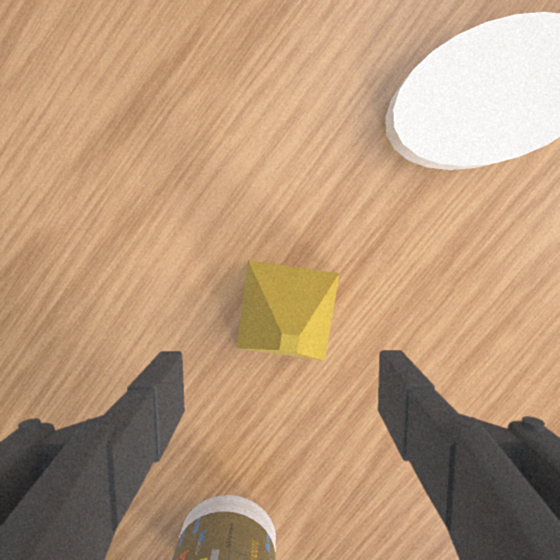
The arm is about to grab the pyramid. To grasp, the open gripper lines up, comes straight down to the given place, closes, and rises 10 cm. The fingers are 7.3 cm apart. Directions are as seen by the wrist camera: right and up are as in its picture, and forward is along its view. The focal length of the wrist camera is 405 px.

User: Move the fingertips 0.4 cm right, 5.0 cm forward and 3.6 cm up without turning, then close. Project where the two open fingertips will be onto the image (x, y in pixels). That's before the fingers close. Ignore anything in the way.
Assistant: (216, 285) and (362, 285)

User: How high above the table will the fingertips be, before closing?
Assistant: 4.0 cm

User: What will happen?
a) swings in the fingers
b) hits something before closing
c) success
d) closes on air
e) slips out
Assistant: e

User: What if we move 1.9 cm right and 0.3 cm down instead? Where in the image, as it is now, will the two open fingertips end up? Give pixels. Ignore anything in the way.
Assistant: (235, 389) and (429, 388)

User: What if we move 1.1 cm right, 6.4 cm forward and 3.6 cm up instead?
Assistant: (233, 284) and (370, 283)

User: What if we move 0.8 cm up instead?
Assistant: (184, 362) and (378, 361)

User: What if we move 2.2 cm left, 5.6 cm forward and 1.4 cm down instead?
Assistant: (167, 382) and (309, 381)

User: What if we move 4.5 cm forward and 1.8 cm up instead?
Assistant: (206, 323) and (355, 322)

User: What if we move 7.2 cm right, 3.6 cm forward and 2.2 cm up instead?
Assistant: (357, 315) and (514, 315)

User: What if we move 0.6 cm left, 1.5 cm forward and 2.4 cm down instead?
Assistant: (177, 432) and (354, 431)

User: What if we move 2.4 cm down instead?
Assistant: (184, 446) and (378, 445)
